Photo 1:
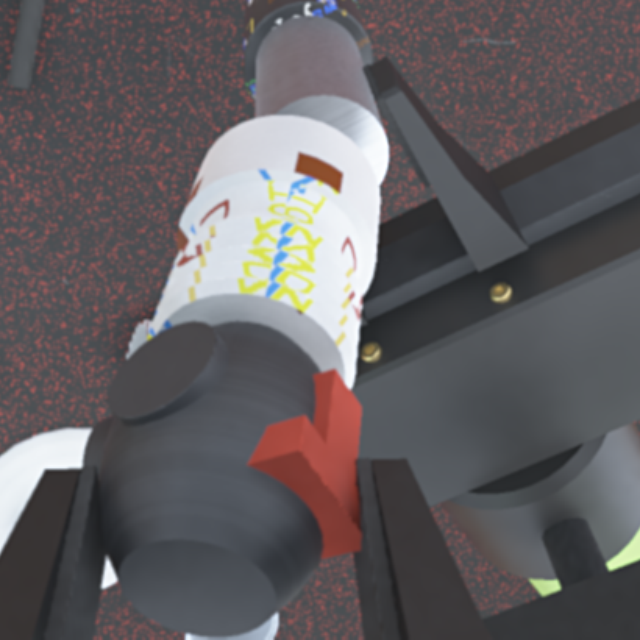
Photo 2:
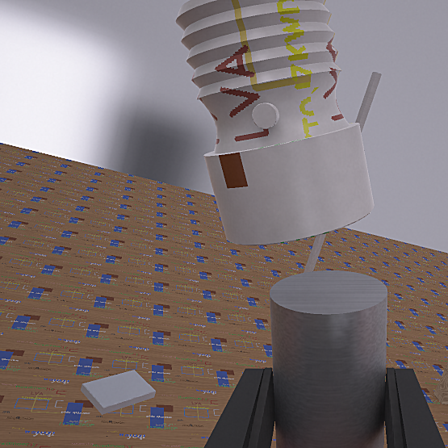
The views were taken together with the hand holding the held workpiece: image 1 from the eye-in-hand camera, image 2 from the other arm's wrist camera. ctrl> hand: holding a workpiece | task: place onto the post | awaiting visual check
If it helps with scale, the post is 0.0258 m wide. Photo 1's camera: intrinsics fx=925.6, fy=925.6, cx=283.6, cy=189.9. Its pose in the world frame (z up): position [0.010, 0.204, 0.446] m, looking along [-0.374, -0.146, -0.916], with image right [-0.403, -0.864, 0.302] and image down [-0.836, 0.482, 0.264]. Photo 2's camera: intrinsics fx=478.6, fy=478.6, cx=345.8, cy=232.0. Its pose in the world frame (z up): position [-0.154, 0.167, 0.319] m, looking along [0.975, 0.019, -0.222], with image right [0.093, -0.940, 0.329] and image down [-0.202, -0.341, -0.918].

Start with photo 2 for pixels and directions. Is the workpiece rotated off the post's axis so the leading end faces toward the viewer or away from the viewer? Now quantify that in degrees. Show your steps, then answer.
If it were straight, the workpiece would be seen about 77° from end-on
It's seen about 77° from end-on
Its back end leans 77 - 77 = 0°
Final answer: 0°
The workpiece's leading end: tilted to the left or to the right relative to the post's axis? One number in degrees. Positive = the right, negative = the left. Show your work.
Leading end at [300, 219]
30 mm back along its center line: [268, 77]
If it were straight, that would be at [297, 75]
The difference has a component of 28.6 px to the left
At about 5.0 px/mm, that's 28.6 / 5.0 = 5.7 mm
Its back end leans asin(5.7 / 30) = 11° that way, so its leading end points to the right
Final answer: 11
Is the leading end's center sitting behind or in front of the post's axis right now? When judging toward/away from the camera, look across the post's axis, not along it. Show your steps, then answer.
Photo 2: leading end at [300, 219], post at [328, 289]
Photo 1: leading end at [288, 194], post at [321, 158]
Let g be the gap along the axis, d the offset away from photo 2's camera, and s the offset to the right in photo 2
s ≈ -5.9 mm
In photo 2 it looks 15.2 mm out along the axis: 0.93 g + 0.37 d + 0.01 s = 15.2
In photo 1 it looks 5.6 mm out along the axis: 0.42 g - 0.83 d - 0.37 s = 5.6
Solving: g = 15.0 mm, d = 3.5 mm
Final answer: Behind
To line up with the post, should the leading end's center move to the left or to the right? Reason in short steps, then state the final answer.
Leading end at [300, 219], post at [328, 289]
Gap along the axis ≈ 15.0 mm
Pushed straight on, it lands at [302, 284]
Its miss has a component of 26.4 px to the left
Scale that way ≈ 4.5 px/mm
Offset = 26.4 / 4.5 = 5.9 mm
Final answer: Right
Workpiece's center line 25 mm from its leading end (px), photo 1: [268, 281]
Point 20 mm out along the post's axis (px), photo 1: [328, 206]
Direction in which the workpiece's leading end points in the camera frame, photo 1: [0.13, -0.54, 0.83]
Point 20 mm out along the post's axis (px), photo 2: [328, 200]
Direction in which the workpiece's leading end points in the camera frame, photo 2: [0.19, 0.94, 0.27]
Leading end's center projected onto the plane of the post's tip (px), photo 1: [286, 159]
